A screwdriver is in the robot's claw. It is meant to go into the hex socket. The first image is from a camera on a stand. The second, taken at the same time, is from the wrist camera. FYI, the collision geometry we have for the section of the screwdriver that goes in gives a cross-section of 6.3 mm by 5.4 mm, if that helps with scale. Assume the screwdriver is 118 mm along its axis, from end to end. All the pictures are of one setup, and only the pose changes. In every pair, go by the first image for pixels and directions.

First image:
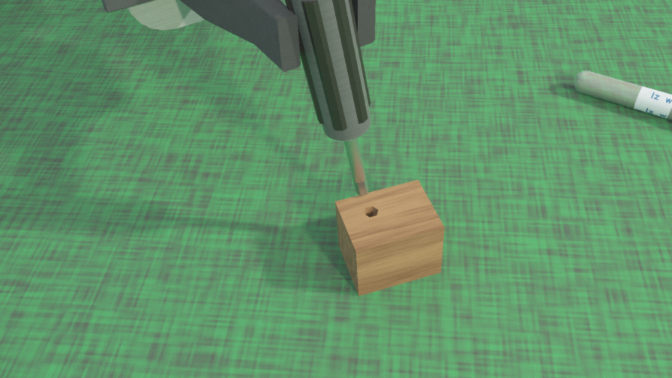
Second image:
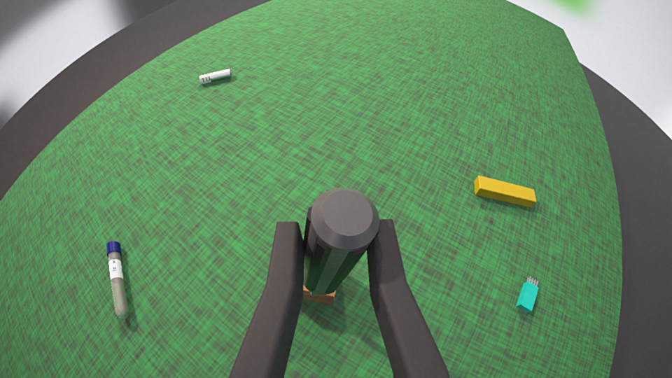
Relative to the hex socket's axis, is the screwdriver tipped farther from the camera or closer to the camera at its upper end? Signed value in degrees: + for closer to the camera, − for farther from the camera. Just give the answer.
2.4
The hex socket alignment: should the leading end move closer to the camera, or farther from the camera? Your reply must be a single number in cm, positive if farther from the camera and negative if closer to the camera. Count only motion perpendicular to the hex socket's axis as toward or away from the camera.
-1.18
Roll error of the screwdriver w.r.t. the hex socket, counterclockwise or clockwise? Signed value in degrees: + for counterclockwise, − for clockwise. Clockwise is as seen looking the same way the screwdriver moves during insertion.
-4.3
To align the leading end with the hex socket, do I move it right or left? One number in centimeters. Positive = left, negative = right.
-0.36

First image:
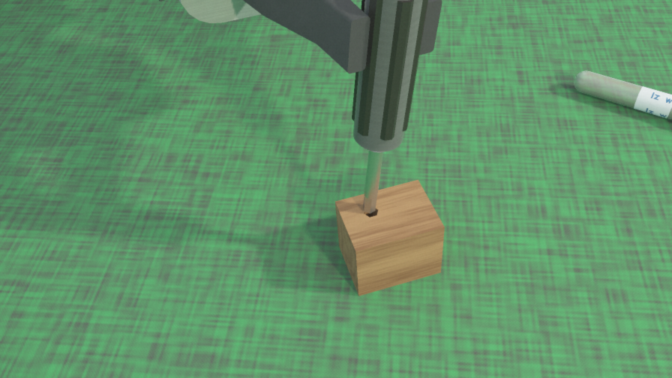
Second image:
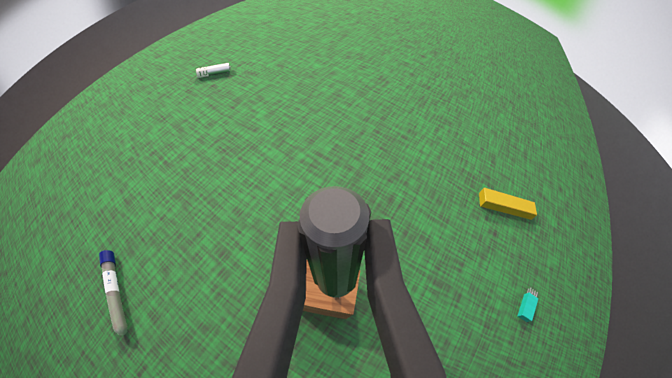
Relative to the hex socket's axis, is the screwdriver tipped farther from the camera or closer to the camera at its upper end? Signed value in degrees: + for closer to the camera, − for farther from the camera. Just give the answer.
-1.5
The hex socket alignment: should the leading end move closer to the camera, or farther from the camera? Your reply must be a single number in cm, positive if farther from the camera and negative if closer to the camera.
-0.13
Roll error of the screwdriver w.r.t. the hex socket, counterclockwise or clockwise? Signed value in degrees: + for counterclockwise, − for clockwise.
20.1
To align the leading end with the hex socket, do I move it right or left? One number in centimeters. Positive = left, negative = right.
-0.10

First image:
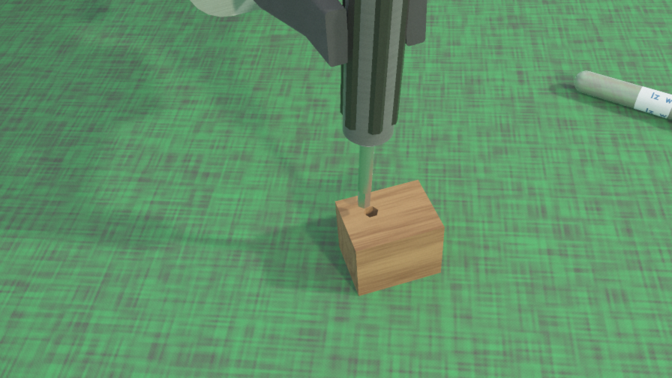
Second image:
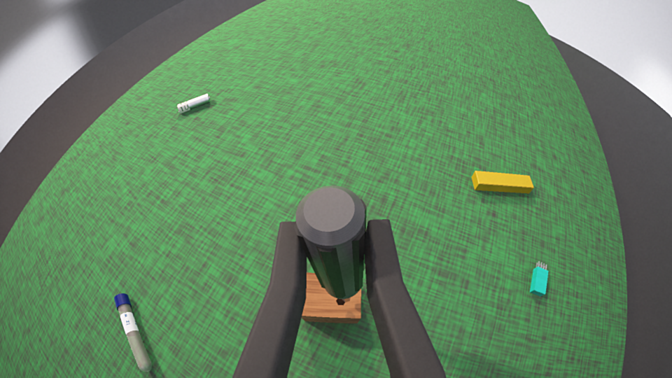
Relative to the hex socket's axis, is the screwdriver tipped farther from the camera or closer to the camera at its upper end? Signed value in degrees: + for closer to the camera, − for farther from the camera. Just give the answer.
-0.3
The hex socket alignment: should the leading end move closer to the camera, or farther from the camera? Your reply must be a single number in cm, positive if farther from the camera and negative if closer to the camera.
0.18
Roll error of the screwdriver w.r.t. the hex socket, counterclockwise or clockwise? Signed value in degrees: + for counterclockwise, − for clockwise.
17.9
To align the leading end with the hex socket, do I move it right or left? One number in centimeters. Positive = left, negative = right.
-0.33

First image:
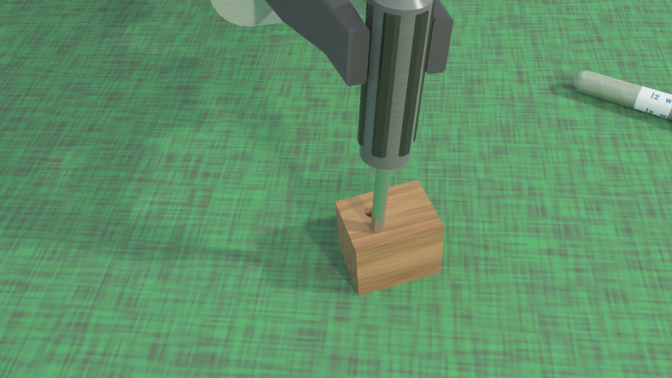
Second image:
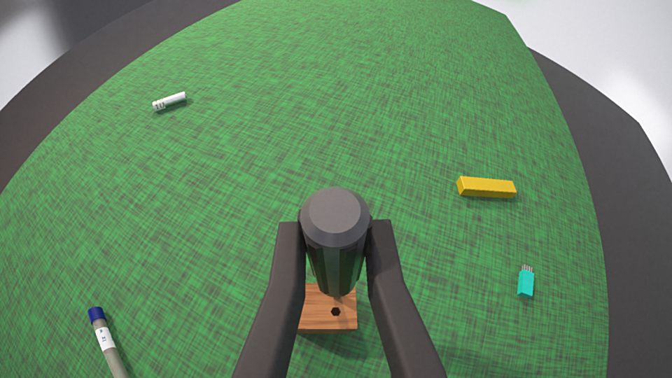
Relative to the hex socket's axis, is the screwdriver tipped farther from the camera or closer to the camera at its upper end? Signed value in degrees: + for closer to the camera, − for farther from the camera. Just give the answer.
-2.5
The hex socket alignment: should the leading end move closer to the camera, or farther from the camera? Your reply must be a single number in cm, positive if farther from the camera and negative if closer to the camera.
1.08
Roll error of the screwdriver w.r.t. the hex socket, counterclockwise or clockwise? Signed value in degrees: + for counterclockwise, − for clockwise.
-15.0
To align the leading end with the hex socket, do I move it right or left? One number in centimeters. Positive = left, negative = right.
0.25

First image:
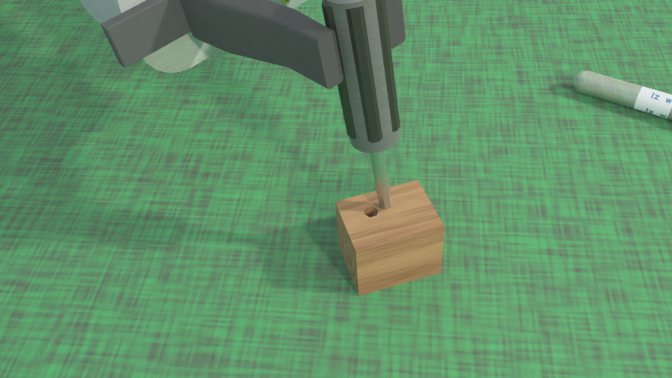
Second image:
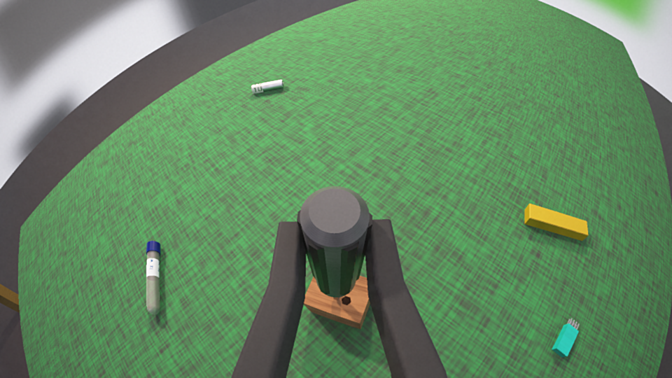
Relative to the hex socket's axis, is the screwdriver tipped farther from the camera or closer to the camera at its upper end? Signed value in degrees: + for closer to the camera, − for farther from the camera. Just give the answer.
1.7
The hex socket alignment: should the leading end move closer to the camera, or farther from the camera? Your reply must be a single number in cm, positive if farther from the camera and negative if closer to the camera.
-0.18
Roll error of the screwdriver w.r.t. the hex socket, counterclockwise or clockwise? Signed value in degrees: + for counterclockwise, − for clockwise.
10.1
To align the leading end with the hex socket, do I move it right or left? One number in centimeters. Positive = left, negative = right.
0.69
